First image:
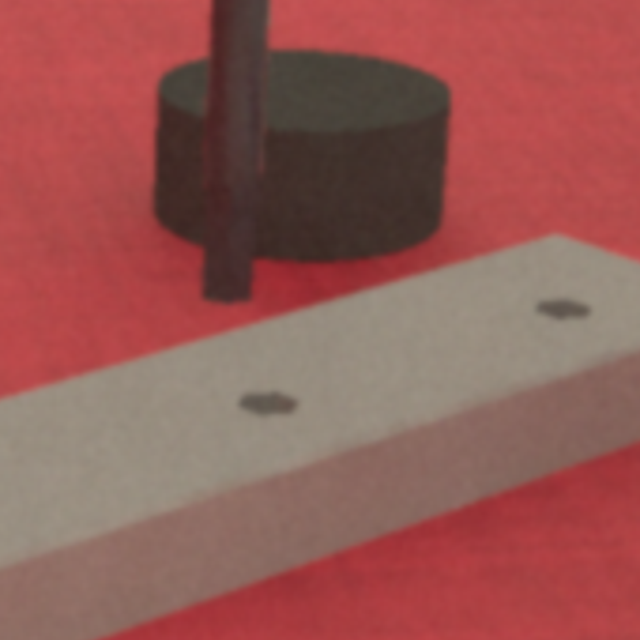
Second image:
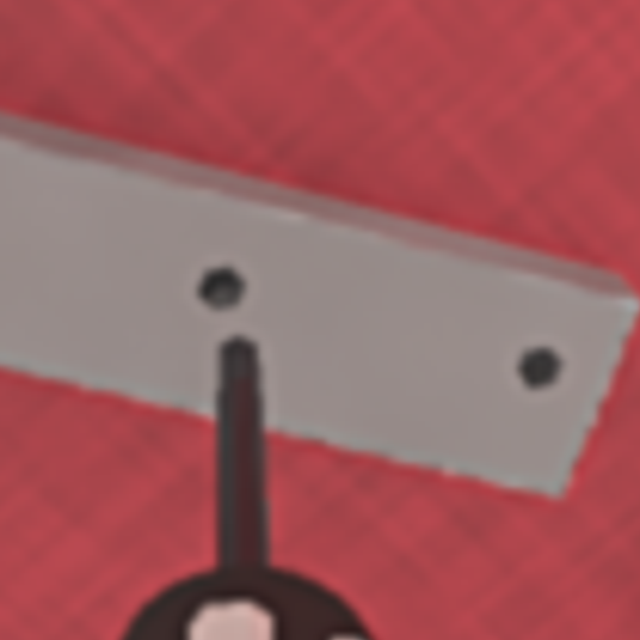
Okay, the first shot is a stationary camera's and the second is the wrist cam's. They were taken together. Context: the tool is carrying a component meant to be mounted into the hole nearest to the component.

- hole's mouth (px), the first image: (268, 403)
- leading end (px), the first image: (226, 298)
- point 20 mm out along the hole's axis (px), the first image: (280, 171)
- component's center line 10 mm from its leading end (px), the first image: (232, 177)
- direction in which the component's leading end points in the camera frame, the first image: [-0.01, 0.95, 0.30]
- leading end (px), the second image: (238, 354)
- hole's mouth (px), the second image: (221, 288)
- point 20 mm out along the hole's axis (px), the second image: (243, 363)
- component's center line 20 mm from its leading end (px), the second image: (240, 448)
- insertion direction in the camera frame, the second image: [-0.10, -0.39, 0.91]
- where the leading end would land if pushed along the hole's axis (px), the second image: (229, 323)
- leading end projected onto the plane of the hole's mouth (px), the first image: (221, 396)
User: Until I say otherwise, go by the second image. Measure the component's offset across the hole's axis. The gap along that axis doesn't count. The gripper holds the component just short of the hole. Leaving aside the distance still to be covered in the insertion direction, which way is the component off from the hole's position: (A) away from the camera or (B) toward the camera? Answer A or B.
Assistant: A
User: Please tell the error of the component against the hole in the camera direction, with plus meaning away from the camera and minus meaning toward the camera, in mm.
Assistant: +4.0 mm
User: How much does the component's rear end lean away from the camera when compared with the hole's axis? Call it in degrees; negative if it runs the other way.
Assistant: 1
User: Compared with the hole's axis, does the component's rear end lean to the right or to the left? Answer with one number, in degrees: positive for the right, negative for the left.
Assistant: -6
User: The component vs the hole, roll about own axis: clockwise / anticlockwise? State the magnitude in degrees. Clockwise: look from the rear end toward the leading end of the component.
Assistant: Hard to tell from this view: somewhere between 0° and 32° anticlockwise. A closer look or another angle would help.
